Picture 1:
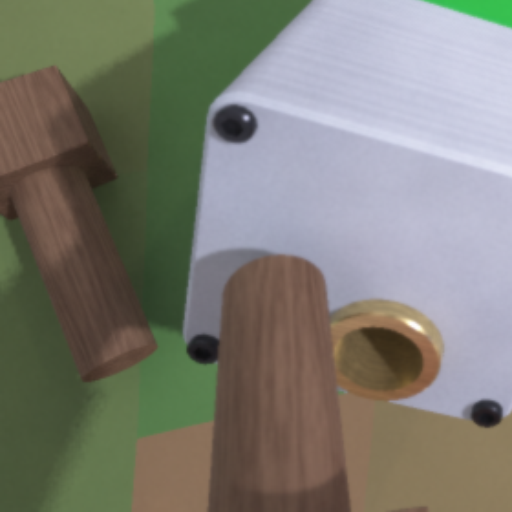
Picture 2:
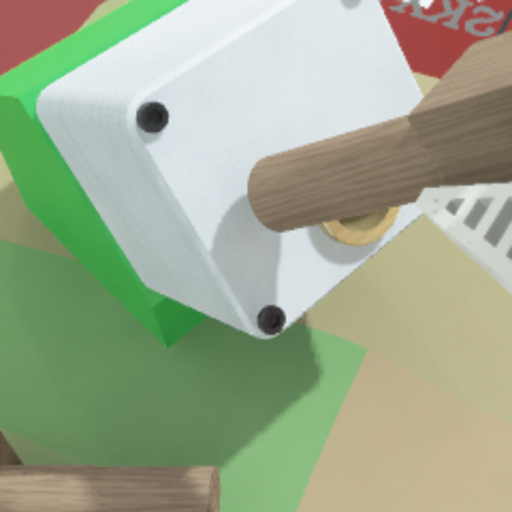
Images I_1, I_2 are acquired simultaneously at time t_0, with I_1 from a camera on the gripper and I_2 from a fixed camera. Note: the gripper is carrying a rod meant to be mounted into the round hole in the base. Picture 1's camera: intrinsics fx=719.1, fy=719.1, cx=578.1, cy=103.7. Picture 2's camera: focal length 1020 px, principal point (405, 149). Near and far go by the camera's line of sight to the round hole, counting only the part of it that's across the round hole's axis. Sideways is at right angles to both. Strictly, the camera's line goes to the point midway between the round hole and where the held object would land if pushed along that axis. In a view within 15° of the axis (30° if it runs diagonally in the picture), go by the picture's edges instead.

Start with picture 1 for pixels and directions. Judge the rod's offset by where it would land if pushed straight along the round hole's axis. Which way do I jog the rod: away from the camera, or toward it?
away
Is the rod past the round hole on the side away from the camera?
No
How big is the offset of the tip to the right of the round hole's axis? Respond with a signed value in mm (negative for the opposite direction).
-23
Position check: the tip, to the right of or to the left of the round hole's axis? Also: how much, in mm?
23 mm left
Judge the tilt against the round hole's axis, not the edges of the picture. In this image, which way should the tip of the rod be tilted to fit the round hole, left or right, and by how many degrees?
Right, 19 degrees
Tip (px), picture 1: (275, 293)
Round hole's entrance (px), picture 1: (378, 359)
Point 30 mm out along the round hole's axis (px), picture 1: (333, 502)
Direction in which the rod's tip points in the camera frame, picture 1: [-0.36, -0.45, 0.82]
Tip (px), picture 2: (277, 193)
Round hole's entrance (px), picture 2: (362, 195)
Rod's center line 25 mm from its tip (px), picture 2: (358, 172)
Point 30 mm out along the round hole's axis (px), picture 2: (439, 210)
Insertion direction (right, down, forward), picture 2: [-0.59, -0.07, 0.80]
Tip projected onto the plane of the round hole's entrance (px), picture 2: (267, 191)
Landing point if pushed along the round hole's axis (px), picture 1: (284, 276)
